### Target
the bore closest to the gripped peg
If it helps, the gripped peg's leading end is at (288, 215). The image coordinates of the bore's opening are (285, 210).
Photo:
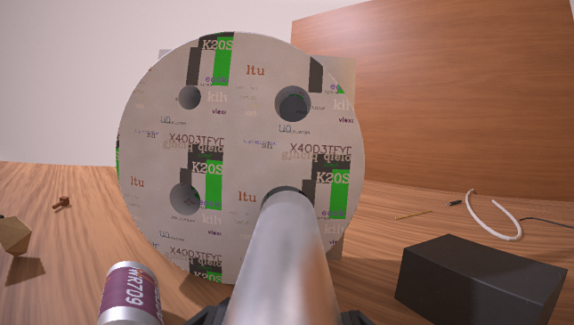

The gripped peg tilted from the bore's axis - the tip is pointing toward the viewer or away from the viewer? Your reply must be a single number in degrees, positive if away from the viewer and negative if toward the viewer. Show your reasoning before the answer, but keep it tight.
Tip at (288, 215)
50 mm back along its center line: (286, 254)
If it were straight, that would be at (285, 251)
The difference has a component of 2.9 px away from the viewer
At about 2.11 px/mm, that's 2.9 / 2.11 = 1.4 mm
Its back end leans asin(1.4 / 50) = 2° that way, so its tip points toward the viewer
Final answer: -2
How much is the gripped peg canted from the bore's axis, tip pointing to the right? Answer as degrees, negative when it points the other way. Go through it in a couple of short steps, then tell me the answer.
Tip at (288, 215)
50 mm back along its center line: (286, 254)
If it were straight, that would be at (285, 251)
The difference has a component of 1.3 px to the right
At about 2.44 px/mm, that's 1.3 / 2.44 = 0.5 mm
Its back end leans asin(0.5 / 50) = 1° that way, so its tip points to the left
Final answer: -1
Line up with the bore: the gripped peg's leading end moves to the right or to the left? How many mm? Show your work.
Tip at (288, 215), bore at (285, 210)
Gap along the axis ≈ 9.3 mm
Pushed straight in, it lands at (288, 210)
Its miss has a component of 2.5 px to the right
Scale that way ≈ 1.63 px/mm
Offset = 2.5 / 1.63 = 1.5 mm
Final answer: Left, 1.5 mm
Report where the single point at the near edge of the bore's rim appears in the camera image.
(288, 185)
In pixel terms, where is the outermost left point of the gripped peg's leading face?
(264, 212)
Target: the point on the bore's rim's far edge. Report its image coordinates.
(283, 233)
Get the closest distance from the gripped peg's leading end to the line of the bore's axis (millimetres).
1.5 mm
